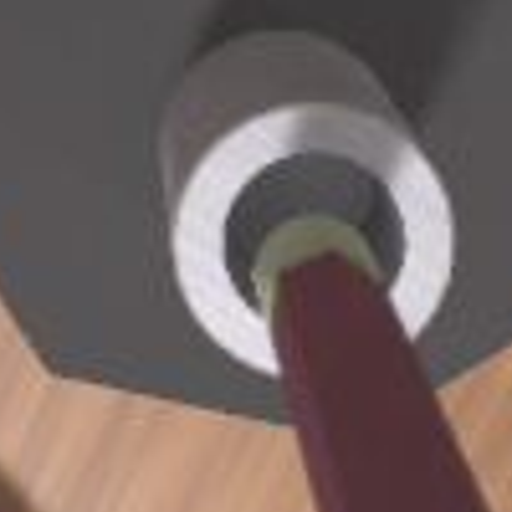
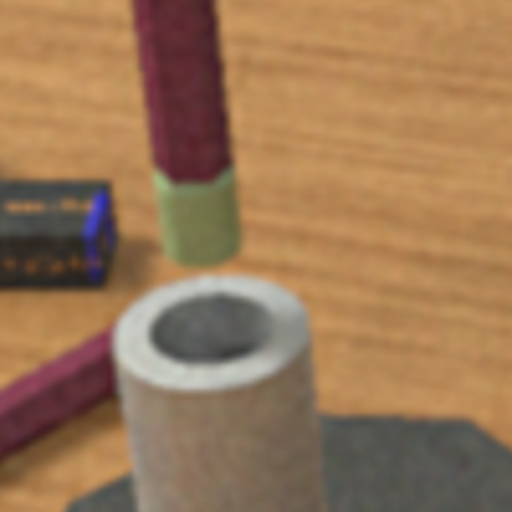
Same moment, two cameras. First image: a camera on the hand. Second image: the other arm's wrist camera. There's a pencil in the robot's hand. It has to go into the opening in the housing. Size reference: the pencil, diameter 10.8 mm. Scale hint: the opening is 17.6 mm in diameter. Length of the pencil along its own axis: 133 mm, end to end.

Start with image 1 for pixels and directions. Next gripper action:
It's lined up and straight, so slide it straight in.
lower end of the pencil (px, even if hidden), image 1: (313, 271)
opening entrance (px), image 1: (313, 243)
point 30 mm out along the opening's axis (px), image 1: (343, 326)
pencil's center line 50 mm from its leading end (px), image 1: (375, 442)
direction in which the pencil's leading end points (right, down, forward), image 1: [-0.01, -0.08, 1.00]
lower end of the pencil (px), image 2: (204, 251)
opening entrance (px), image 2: (212, 328)
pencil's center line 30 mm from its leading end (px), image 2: (179, 52)
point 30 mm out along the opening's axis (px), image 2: (188, 137)
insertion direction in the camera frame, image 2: [0.04, 0.78, 0.62]
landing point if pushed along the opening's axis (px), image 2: (213, 324)
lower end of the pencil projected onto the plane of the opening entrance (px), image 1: (302, 241)
